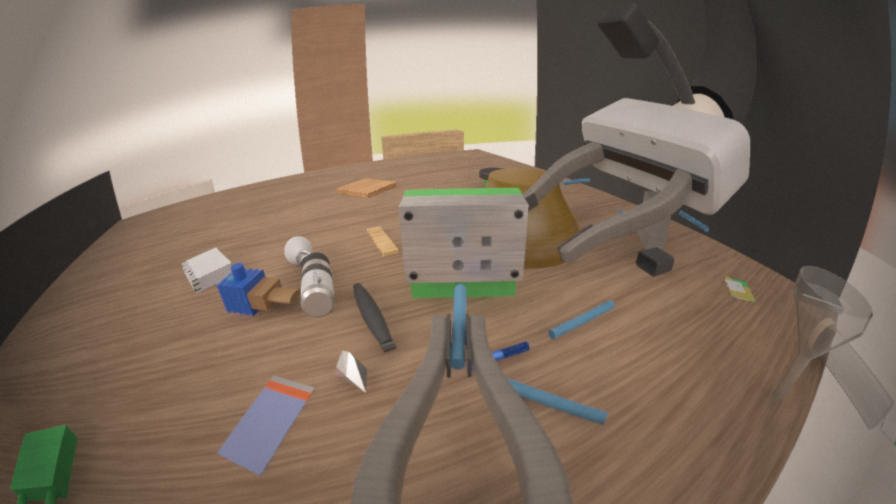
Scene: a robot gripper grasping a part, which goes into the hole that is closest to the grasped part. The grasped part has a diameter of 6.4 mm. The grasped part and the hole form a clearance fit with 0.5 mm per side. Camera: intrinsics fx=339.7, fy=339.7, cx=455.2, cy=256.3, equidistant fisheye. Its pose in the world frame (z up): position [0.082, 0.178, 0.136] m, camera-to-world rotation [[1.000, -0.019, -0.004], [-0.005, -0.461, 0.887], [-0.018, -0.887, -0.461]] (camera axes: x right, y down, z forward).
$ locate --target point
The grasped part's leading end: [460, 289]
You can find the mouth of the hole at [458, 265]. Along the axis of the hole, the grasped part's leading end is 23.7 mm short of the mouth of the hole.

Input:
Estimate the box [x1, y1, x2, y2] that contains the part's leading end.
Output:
[454, 284, 466, 294]
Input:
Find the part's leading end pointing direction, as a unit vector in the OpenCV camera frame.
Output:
[0.03, -0.45, 0.89]
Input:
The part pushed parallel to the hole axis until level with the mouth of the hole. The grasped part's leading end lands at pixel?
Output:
[459, 268]
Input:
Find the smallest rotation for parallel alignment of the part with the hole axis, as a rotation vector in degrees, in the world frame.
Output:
[1, 0, 2]
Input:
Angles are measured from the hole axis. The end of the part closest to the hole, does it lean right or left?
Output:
It leans right.
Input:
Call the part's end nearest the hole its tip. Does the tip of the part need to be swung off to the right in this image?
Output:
No.
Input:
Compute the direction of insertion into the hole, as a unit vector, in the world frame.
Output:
[0.00, 1.00, 0.00]
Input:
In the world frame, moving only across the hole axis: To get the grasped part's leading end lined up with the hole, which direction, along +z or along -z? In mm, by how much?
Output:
2 mm +z
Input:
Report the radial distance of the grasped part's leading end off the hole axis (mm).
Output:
2
